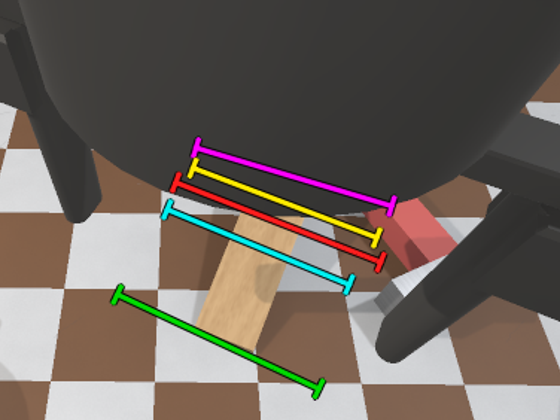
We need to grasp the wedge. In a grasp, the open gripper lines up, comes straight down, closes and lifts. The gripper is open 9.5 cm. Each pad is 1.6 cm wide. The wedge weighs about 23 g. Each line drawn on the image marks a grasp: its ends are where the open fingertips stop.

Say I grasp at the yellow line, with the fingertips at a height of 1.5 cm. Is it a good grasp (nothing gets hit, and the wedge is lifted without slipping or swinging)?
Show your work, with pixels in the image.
Open fingertips: (193, 167) and (376, 237)
Way in: clear.
The fingers overlap it by 1.5 cm from their tips.
Width at the pads: 2.7 cm
Once gripped, the pads press on it head-on.
Weight: about 23 g
Center of mass: (263, 239), 2.2 cm horizontally from the middle of where it's gripped
The pads can hold that.
Answer: Yes.
